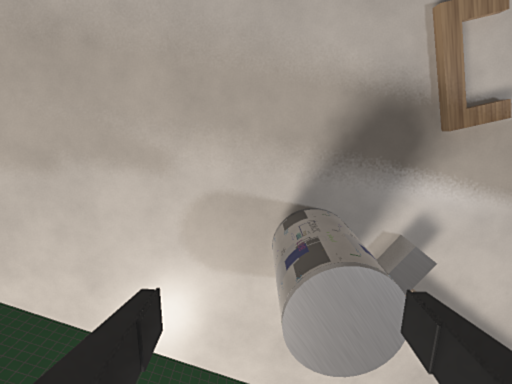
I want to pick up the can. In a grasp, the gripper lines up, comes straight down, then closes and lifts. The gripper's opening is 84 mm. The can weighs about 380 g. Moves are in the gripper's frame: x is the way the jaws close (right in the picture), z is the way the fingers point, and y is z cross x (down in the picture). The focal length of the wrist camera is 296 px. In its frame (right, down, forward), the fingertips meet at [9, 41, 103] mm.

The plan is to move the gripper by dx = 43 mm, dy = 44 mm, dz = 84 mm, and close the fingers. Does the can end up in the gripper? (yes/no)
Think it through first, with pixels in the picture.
Open fingertips: [270, 288] and [397, 289]
Their height above the table: 83 mm
Way in: clear.
The fingers overlap it by 27 mm from their tips.
Width at the pads: 73 mm
Once gripped, the pads press on it head-on.
Weight: about 380 g
Center of mass: [324, 275], 6 mm horizontally from the middle of where it's gripped
The pads can hold that.
Answer: yes

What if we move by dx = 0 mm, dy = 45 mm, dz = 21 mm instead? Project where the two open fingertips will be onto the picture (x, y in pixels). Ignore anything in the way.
[182, 368] and [368, 369]

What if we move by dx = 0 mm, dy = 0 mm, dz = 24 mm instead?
[179, 274] and [376, 276]
